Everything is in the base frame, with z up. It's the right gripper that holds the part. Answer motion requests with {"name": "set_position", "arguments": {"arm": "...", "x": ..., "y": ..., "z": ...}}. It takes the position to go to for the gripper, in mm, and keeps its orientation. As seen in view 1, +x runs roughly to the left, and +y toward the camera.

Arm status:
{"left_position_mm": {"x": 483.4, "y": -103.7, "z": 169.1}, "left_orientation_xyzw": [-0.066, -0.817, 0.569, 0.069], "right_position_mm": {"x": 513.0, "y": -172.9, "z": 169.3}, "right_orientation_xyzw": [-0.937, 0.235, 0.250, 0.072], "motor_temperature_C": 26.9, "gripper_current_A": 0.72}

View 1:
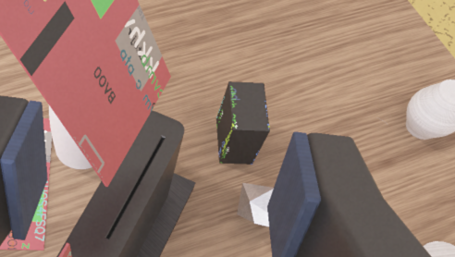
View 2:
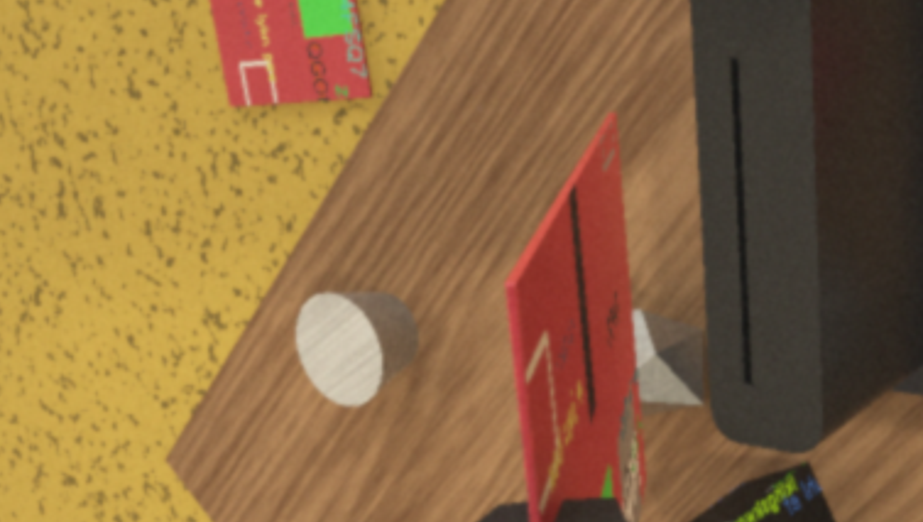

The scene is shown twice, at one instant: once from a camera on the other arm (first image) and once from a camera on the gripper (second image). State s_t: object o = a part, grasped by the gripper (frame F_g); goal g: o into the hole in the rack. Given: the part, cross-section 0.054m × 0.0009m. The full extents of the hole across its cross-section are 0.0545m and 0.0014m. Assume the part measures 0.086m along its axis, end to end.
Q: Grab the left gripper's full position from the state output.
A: {"x": 483.4, "y": -103.7, "z": 169.1}
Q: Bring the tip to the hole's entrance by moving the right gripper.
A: {"name": "set_position", "arguments": {"arm": "right", "x": 512.3, "y": -169.3, "z": 133.6}}
